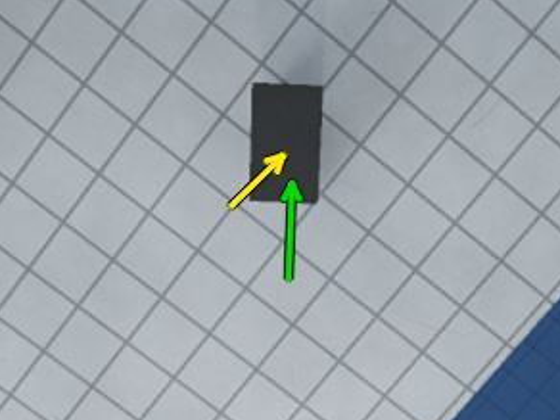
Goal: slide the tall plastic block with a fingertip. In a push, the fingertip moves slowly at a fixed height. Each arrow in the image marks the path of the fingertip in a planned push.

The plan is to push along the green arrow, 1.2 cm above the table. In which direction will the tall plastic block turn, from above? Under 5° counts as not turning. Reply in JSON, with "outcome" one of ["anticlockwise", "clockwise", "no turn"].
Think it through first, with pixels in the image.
The push goes from (288, 278) to (292, 183).
In the image, it goes mostly up.
The center of mass is at (290, 143).
The push's line passes through the center of mass.
Pushing up, through the center of mass, slides it with almost no turn.
Answer: {"outcome": "no turn"}
